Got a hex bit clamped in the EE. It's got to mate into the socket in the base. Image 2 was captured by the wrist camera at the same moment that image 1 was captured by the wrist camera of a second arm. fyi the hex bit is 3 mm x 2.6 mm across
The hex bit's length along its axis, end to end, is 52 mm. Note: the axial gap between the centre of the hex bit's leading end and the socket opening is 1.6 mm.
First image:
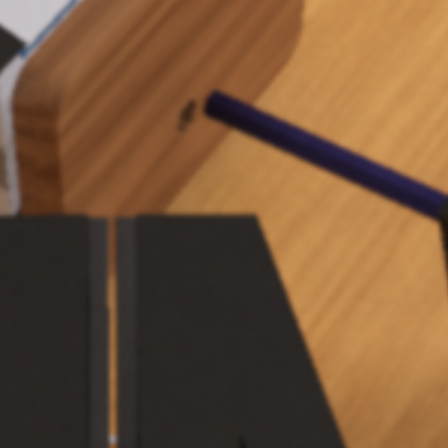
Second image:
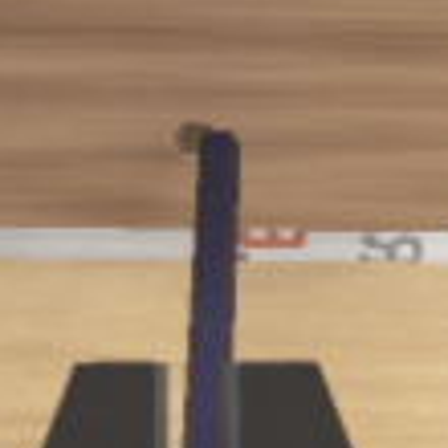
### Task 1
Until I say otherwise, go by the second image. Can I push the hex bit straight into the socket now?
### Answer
Not yet. Swing the hex bit's rear end 3 degrees right, pivoting on its tip. Move the hex bit 1.7 mm left and 1.2 mm farther from the camera. Then slide it straight in.
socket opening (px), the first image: (186,117)
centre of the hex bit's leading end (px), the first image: (209,102)
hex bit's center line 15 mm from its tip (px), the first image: (346,164)
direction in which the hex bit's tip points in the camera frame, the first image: [-0.83, -0.39, 0.40]
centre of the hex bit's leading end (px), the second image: (220,142)
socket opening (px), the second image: (196,141)
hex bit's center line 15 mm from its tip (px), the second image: (213,295)
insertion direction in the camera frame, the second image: [-0.02, -0.74, 0.68]
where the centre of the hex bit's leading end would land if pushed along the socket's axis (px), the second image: (219,127)
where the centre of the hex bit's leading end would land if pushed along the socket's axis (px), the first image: (195,97)
